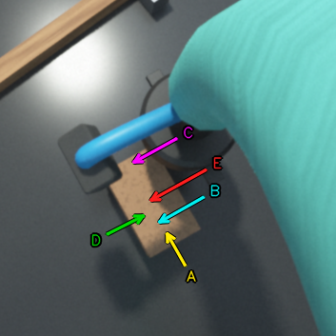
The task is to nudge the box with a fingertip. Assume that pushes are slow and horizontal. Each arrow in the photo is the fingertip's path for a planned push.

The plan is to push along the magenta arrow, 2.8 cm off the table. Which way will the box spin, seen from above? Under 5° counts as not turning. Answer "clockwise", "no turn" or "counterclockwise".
counterclockwise

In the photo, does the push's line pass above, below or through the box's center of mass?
Above it

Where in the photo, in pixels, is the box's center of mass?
(149, 201)

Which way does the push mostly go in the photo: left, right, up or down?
left
